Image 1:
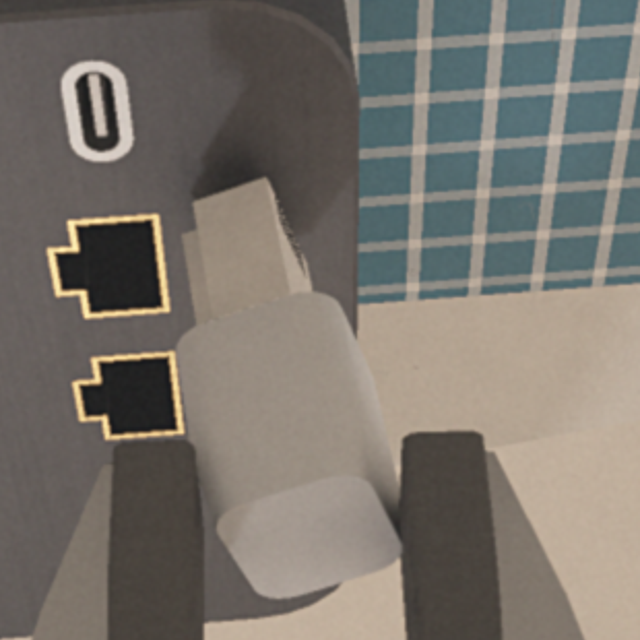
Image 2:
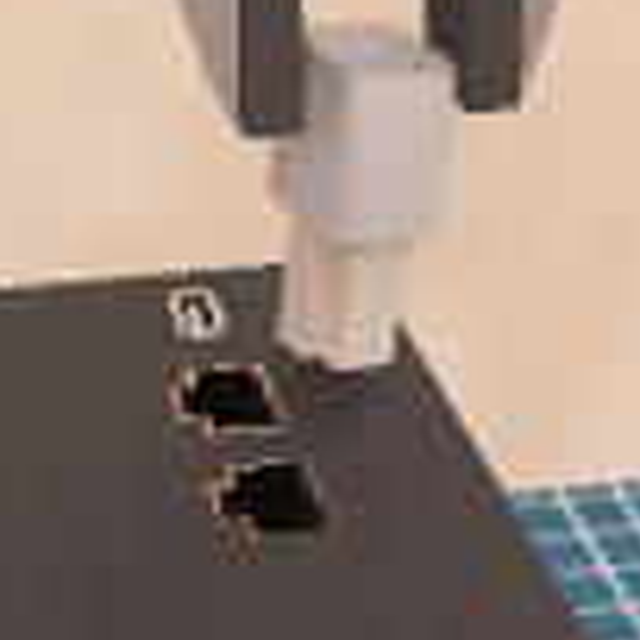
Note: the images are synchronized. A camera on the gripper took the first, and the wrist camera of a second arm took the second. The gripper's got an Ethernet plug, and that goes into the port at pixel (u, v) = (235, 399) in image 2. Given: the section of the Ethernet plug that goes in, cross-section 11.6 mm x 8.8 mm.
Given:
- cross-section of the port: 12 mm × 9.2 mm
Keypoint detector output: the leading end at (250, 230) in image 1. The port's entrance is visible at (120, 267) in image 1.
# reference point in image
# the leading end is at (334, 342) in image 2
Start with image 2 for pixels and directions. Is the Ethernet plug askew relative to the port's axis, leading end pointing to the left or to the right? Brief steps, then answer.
Leading end at (334, 342)
30 mm back along its center line: (370, 73)
If it were straight, that would be at (347, 73)
The difference has a component of 23.1 px to the right
At about 10.27 px/mm, that's 23.1 / 10.27 = 2.2 mm
Its tail end leans asin(2.2 / 30) = 4° that way, so its leading end points to the left
Answer: left
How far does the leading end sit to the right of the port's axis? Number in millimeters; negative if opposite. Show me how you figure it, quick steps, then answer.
Leading end at (334, 342), port at (235, 399)
Gap along the axis ≈ 2.2 mm
Pushed straight in, it lands at (334, 360)
Its miss has a component of 97.3 px to the right
Scale that way ≈ 9.76 px/mm
Offset = 97.3 / 9.76 = 10.0 mm
Answer: 10.0
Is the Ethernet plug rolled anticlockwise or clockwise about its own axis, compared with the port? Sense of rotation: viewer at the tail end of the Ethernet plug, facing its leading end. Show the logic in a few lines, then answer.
Across its leading end, its midline runs from (298, 349) to (370, 336)
Matched to the port, that would run from (294, 343) to (375, 342)
So it's rolled about 16° anticlockwise
Answer: anticlockwise
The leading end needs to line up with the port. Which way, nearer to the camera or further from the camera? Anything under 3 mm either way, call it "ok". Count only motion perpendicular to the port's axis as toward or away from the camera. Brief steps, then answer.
Image 2: leading end at (334, 342), port at (235, 399)
Image 1: leading end at (250, 230), port at (120, 267)
Let g be the gap along the axis, d the offset away from image 2's camera, and s the offset to the right in image 2
s ≈ 10.0 mm
In image 2 it looks 6.1 mm out along the axis: 0.86 g + 0.51 d - 0.01 s = 6.1
In image 1 it looks -2.9 mm out along the axis: 0.74 g - 0.67 d + 0.12 s = -2.9
Solving: g = 2.2 mm, d = 8.5 mm
Answer: nearer
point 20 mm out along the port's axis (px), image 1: (125, 444)
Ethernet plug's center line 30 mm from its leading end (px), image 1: (305, 511)
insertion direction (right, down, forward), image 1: [-0.08, -0.78, 0.62]
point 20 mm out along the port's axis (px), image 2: (239, 220)
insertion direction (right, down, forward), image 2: [-0.01, 0.83, 0.55]
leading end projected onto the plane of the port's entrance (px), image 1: (248, 213)
